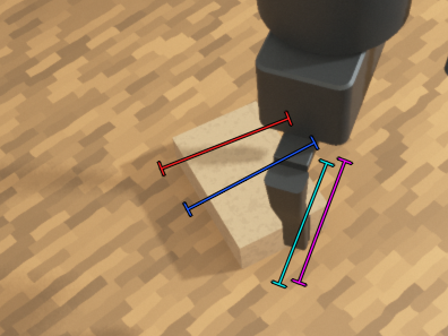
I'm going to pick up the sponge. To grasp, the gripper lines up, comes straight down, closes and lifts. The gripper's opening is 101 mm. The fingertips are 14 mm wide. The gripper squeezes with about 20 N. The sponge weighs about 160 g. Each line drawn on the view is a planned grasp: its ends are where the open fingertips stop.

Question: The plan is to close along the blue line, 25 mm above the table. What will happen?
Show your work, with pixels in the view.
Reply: Open fingertips: (187, 209) and (314, 142)
Way in: clear.
The fingers overlap it by 4 mm from their tips.
Width at the pads: 66 mm
Once gripped, the pads press on it head-on.
Weight: about 160 g
Center of mass: (249, 182), 3 mm horizontally from the middle of where it's gripped
The pads can hold that.
Answer: It's held firmly, and lifts cleanly.
